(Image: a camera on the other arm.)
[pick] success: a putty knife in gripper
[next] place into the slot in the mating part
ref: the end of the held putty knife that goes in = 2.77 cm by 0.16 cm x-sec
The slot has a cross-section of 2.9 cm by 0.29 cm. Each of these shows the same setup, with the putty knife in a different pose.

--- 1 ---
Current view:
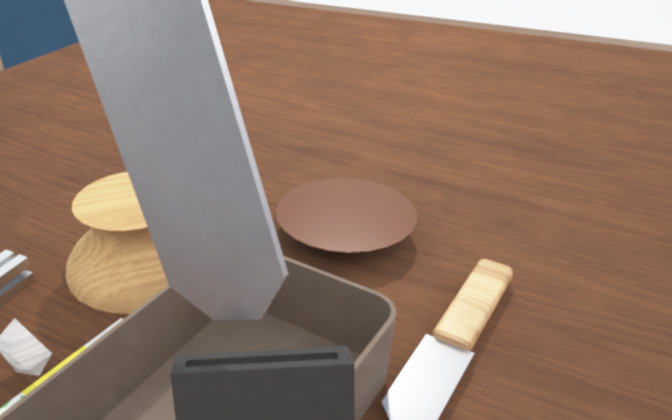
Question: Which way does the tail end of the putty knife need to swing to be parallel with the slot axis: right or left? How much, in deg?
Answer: right, 14°
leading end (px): [237, 318]
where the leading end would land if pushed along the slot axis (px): [239, 355]

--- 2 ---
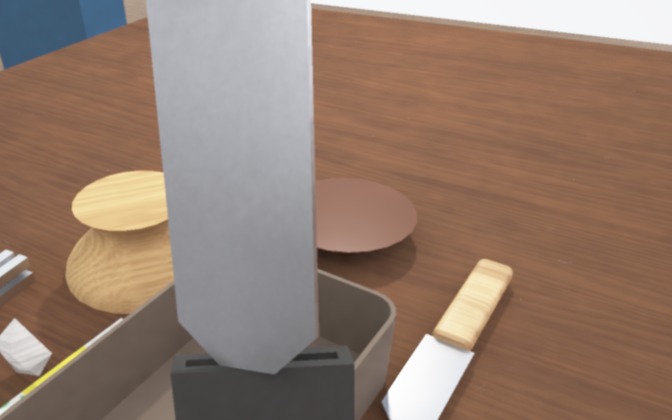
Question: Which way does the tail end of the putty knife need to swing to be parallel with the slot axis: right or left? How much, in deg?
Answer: 0°
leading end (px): [247, 368]
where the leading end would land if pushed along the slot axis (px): [247, 370]

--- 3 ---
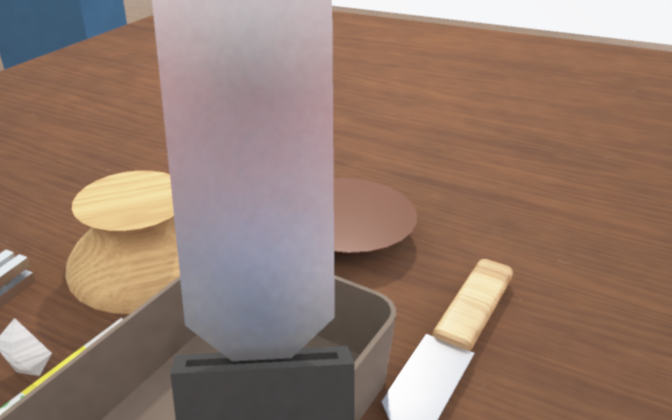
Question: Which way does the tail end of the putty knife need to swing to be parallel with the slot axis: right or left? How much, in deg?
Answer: 0°
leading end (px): [261, 358]
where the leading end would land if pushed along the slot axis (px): [261, 359]

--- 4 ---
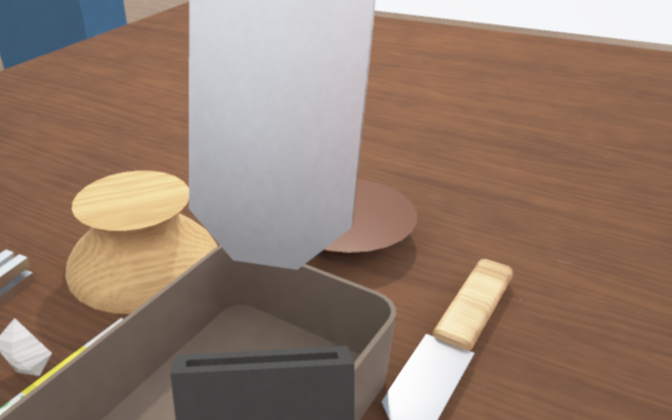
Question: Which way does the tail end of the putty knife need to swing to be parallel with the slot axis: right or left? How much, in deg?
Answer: left, 5°
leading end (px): [265, 264]
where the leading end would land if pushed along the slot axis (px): [270, 377]

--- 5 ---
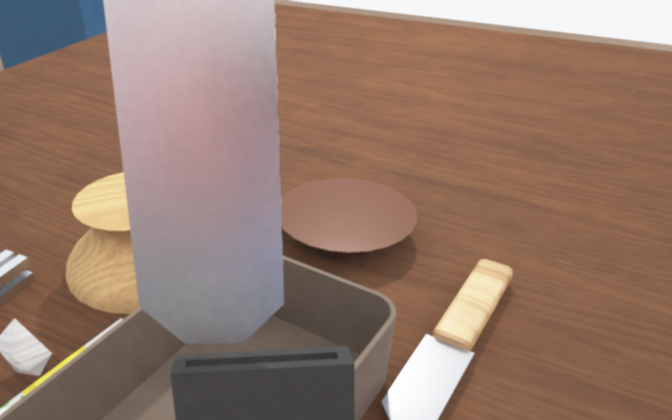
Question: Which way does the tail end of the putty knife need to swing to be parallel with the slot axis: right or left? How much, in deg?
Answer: 0°
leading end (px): [214, 342]
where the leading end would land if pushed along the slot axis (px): [215, 354]

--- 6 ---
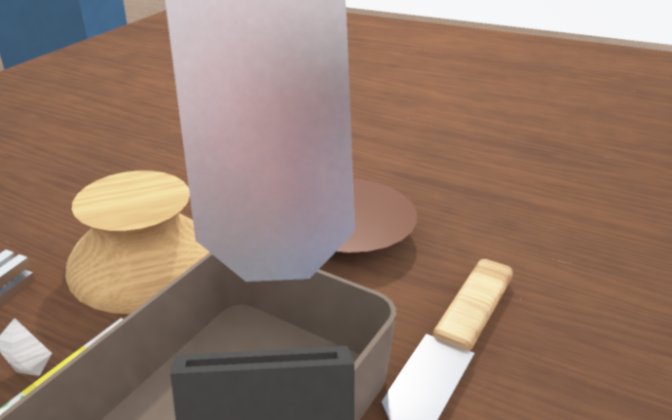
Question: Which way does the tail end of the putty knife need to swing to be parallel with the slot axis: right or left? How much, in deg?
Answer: right, 2°
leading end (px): [277, 279]
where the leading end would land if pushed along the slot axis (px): [281, 364]

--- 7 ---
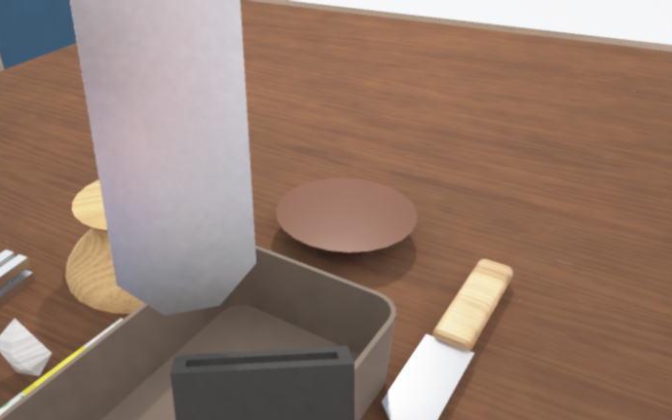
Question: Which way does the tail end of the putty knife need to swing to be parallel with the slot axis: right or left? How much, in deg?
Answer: right, 1°
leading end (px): [192, 309]
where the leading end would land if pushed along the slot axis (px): [195, 343]

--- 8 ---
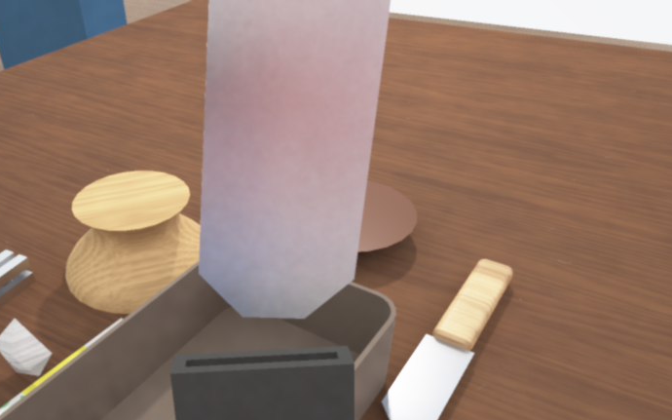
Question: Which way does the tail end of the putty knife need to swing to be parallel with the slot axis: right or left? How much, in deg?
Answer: left, 7°
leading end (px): [273, 316]
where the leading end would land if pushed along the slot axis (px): [275, 363]
